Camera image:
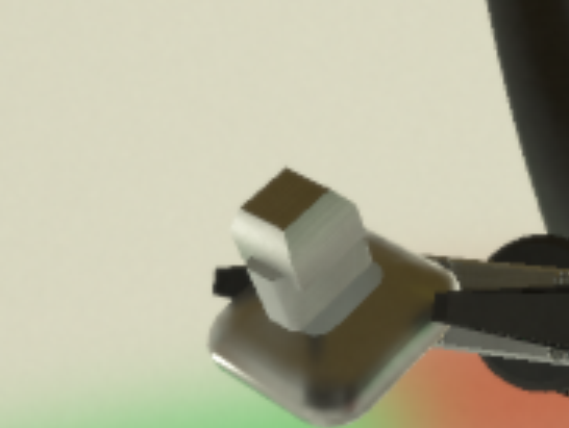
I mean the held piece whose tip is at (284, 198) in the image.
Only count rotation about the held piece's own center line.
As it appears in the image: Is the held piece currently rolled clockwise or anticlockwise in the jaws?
clockwise
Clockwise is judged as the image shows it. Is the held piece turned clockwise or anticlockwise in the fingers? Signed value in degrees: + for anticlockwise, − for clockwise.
-22
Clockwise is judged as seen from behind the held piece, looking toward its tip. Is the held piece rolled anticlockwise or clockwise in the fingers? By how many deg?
anticlockwise, 22°
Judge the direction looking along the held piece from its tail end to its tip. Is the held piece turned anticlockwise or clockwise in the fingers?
anticlockwise
